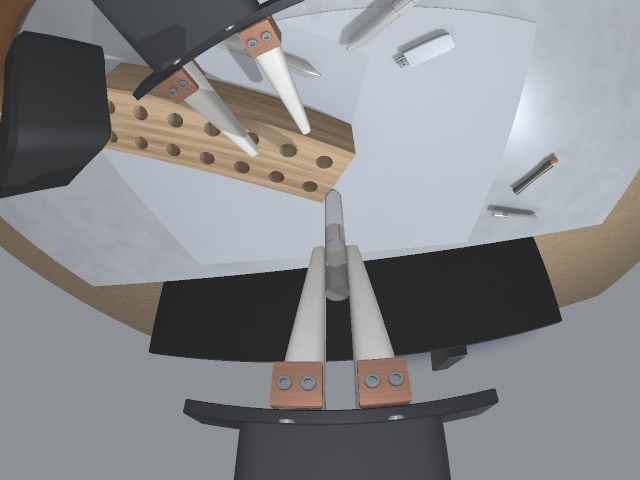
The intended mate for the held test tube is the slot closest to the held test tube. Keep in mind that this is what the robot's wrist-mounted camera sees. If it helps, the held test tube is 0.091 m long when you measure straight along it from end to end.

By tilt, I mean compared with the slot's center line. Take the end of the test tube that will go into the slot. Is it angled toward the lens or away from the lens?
Away from the lens
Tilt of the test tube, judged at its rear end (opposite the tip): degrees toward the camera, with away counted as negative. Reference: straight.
15.2°
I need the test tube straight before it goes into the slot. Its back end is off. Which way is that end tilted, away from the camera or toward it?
Toward the camera.
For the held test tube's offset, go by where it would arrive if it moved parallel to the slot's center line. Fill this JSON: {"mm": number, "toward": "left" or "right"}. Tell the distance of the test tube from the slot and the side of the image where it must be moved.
{"mm": 5.8, "toward": "left"}
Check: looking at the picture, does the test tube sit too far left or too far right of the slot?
Too far right
